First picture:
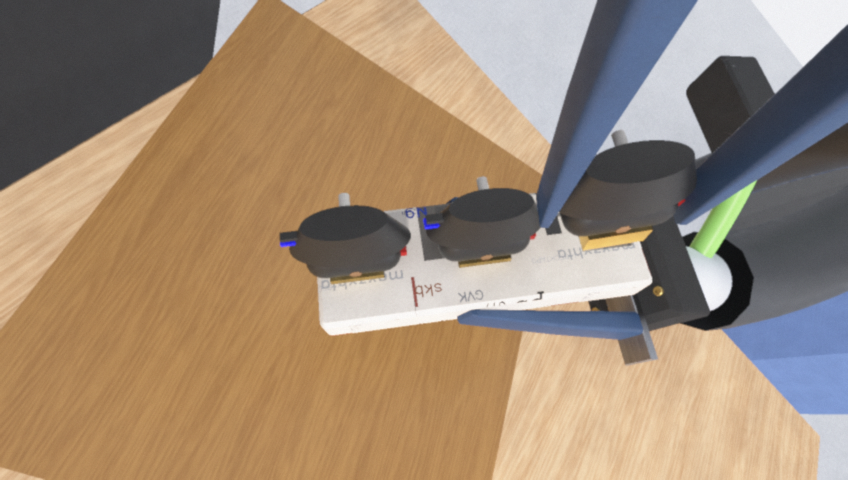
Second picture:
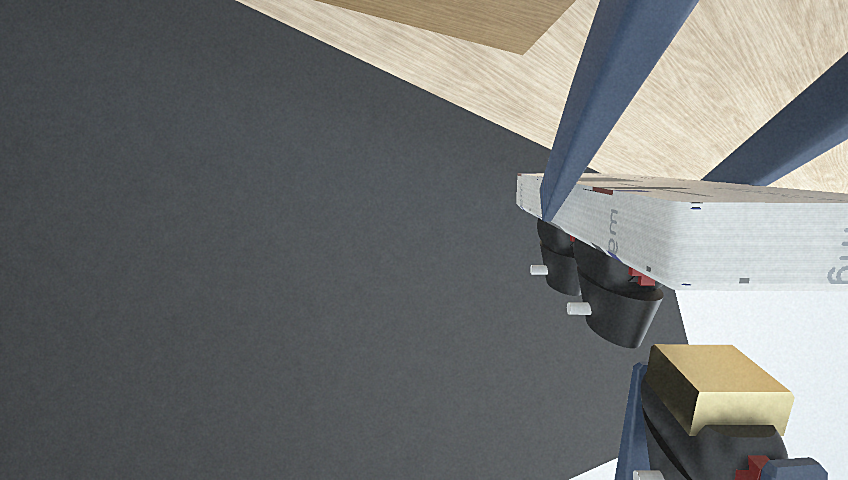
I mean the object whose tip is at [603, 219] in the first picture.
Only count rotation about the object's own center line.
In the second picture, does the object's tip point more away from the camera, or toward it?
toward
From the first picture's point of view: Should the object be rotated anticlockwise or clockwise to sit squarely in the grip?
clockwise
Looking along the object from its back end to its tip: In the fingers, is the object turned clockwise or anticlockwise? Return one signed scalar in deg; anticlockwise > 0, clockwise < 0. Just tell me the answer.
6
